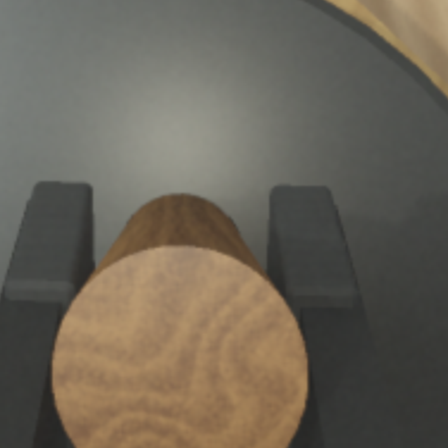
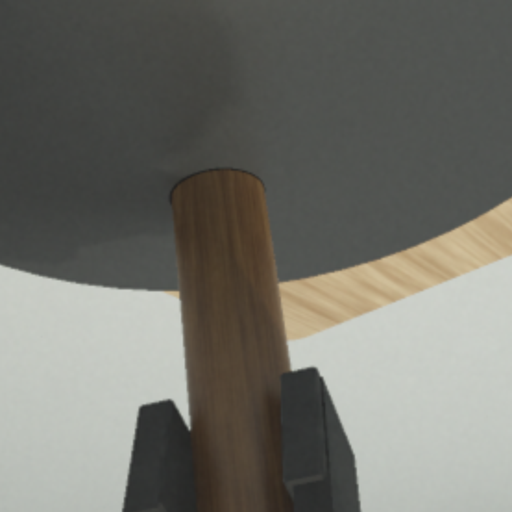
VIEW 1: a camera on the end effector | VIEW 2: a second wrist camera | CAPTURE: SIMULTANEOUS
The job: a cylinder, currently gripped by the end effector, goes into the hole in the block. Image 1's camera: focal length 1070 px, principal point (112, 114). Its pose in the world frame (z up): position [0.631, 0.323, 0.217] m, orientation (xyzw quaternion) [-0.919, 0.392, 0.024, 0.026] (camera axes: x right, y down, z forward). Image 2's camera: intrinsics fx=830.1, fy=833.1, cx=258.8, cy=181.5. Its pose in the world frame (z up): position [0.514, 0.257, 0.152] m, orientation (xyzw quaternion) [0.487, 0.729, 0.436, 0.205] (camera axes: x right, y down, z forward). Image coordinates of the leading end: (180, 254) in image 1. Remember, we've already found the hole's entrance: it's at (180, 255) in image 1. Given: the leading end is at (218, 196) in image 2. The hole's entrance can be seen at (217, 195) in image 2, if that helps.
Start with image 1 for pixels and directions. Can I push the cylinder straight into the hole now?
Yes. It's lined up and straight, so guide it straight in.
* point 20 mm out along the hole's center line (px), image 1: (180, 274)
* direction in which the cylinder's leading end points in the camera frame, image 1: [0.06, 0.03, 1.00]
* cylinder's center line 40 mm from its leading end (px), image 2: (245, 429)
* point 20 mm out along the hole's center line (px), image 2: (229, 302)
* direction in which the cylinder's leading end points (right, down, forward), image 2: [-0.13, -0.83, 0.54]
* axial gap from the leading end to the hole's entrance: 0.2 mm
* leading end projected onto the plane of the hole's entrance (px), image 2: (218, 195)
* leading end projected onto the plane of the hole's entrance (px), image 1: (180, 254)

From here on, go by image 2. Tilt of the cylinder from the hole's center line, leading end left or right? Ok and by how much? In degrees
0°

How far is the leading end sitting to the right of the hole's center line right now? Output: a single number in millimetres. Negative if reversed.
0.1
